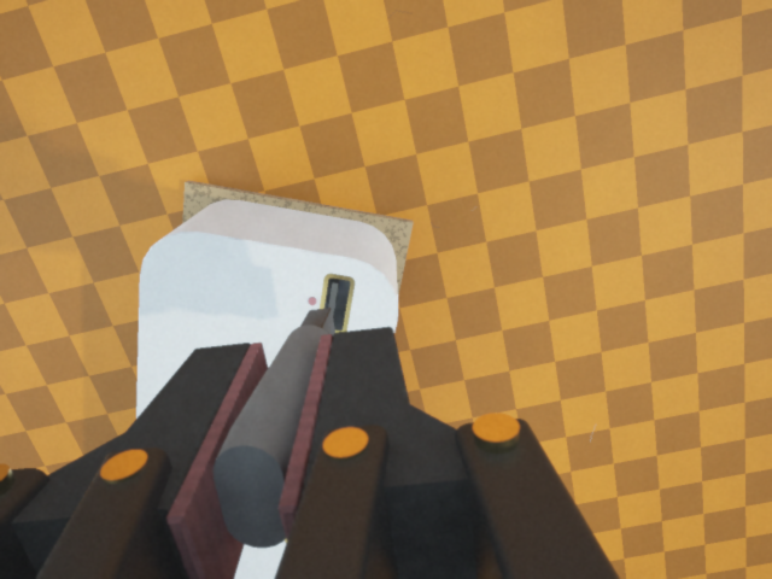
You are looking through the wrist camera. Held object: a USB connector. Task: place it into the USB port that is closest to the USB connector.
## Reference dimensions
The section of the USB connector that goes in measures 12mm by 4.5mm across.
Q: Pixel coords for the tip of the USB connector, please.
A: (325, 337)

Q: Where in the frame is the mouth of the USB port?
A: (335, 304)

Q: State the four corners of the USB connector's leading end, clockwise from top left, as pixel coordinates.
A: (308, 309), (331, 307), (340, 364), (318, 366)

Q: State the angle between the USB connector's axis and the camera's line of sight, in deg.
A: 24°

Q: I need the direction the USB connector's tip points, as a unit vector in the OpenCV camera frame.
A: [0.06, -0.29, 0.95]

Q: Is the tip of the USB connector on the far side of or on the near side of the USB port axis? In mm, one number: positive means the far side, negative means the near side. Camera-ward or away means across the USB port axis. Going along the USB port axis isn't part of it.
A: -0.4

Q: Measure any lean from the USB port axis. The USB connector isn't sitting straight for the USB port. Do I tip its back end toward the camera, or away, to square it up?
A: Away

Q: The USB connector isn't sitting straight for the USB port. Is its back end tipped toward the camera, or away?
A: Toward

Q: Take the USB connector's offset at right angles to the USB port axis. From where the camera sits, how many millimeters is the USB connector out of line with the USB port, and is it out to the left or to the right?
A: 0.6 mm, to the left

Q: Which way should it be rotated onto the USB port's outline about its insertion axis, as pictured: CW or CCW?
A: CW

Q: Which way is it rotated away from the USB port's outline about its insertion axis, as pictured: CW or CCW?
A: CCW
